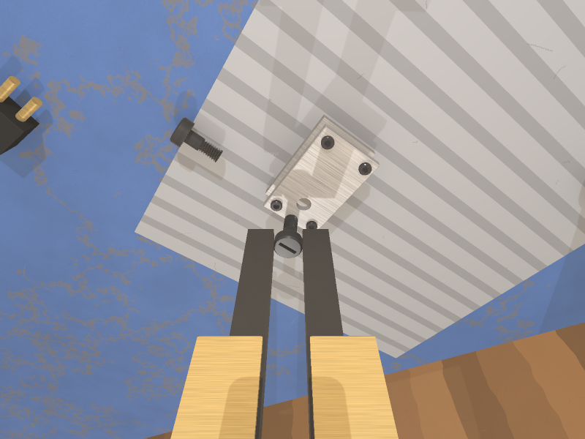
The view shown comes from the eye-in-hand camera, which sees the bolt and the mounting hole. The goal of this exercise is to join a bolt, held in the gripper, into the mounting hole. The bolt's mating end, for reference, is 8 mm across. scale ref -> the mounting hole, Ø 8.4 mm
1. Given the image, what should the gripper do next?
Tilt the bolt's back end 2.3° right, pivoting on its tip. Shift the bolt 7.0 mm right and 10.7 mm closer to the camera. Then push it straight in.
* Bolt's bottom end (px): (291, 219)
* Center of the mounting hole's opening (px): (303, 204)
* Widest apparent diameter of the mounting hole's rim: 15 px
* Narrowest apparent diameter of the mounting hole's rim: 12 px
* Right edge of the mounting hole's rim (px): (311, 204)
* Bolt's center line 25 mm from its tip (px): (287, 247)
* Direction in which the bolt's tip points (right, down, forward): [0.07, -0.58, 0.81]
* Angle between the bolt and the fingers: 4.0°
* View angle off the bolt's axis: 35.8°
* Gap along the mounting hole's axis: 0.3 mm
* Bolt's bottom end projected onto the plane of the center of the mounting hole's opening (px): (291, 219)
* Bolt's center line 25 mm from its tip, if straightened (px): (289, 247)
